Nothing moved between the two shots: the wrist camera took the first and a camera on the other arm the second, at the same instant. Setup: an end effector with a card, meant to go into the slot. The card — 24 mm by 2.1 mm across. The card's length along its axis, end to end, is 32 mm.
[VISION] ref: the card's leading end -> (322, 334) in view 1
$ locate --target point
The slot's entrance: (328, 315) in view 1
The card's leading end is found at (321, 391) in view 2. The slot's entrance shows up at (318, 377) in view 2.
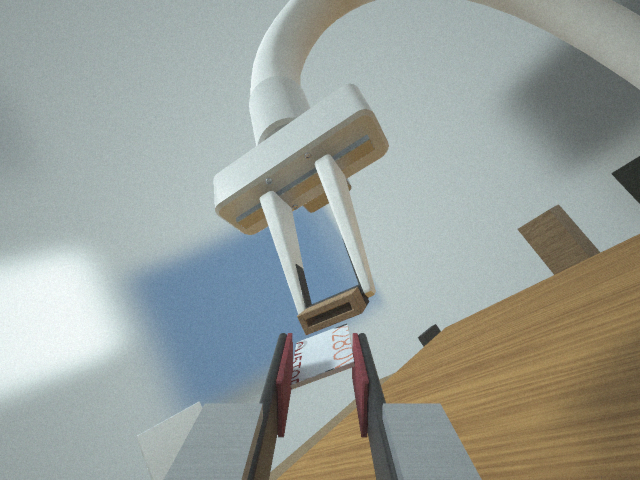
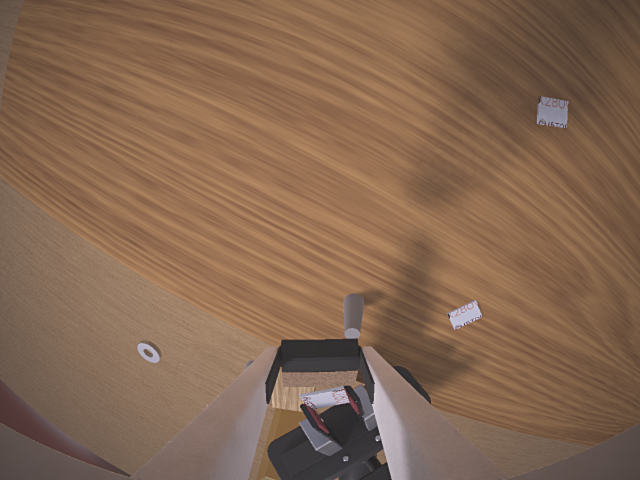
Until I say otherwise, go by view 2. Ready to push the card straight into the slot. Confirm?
No. Swing the card's back end 12° left and 13° toward the camera, pivoting on its leading end. Twist it 5° counterclockwise, as seen from its back end. Shift the card 2.1 mm left and 3.7 mm toward the camera. Then slide it straight in.
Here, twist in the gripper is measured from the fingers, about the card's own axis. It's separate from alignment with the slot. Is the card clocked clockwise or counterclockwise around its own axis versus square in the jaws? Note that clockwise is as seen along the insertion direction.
Counterclockwise
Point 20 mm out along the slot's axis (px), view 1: (315, 328)
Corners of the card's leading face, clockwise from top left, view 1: (296, 342), (347, 323), (348, 327), (298, 346)
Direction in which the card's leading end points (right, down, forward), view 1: [0.00, -0.20, 0.98]
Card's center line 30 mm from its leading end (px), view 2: (330, 403)
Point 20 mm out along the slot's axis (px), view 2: (317, 395)
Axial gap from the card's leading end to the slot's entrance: 22.1 mm
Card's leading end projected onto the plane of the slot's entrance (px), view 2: (323, 370)
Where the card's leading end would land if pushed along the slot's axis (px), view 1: (335, 319)
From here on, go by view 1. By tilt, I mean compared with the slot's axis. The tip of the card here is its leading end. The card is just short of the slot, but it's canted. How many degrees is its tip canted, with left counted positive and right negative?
+17°
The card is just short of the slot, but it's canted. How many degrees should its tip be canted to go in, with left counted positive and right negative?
-17°
